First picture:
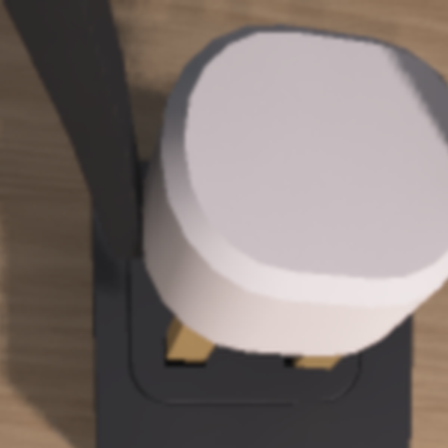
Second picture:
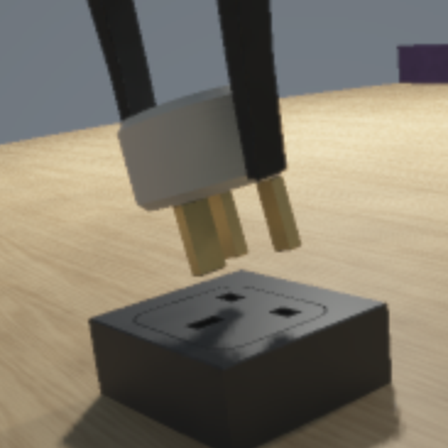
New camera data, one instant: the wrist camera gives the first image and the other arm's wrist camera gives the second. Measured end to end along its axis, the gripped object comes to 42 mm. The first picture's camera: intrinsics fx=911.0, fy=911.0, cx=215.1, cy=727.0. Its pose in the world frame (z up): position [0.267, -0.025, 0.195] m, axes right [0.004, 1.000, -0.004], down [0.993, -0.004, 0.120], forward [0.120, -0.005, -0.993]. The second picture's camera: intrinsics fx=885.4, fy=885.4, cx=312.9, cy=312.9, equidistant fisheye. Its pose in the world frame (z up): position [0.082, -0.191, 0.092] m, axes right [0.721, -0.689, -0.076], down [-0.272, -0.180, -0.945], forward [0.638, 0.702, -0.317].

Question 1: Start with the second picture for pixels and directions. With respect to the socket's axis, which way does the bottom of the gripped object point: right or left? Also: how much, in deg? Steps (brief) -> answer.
Bottom at (233, 263)
30 mm back along its center line: (200, 148)
If it were straight, that would be at (221, 145)
The difference has a component of 20.9 px left
At about 4.06 px/mm, that's 20.9 / 4.06 = 5.1 mm
Its tail end leans asin(5.1 / 30) = 10° that way, so its bottom points right
So: 10° right
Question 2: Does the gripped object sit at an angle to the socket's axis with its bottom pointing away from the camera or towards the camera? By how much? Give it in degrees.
9° towards
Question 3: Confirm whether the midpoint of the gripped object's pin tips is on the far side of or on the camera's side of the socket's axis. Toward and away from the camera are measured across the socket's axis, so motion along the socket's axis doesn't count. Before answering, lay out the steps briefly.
The second picture: bottom at (233, 263), socket at (228, 314)
The first picture: bottom at (248, 294), socket at (244, 297)
Let g be the gap along the axis, d the offset away from the second picture's camera, and s the offset to the right in the second picture
s ≈ 2.6 mm
In the second picture it looks 12.5 mm out along the axis: 0.95 g + 0.31 d = 12.5
In the first picture it looks 0.6 mm across the axis (right is positive): 0.85 d - 0.53 s = 0.6
Solving: g = 12.4 mm, d = 2.3 mm
So: Far side
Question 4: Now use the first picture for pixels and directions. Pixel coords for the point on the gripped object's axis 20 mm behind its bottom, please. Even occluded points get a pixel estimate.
(283, 240)
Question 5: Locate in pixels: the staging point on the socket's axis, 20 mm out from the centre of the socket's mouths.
(248, 253)
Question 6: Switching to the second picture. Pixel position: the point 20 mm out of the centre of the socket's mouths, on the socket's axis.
(220, 237)
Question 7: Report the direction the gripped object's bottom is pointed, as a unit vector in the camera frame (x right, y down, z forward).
[0.26, 0.95, 0.19]
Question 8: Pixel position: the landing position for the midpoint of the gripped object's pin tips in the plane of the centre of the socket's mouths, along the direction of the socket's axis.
(238, 310)
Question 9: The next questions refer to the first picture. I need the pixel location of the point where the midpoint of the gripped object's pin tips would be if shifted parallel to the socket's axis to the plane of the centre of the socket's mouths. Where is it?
(246, 318)
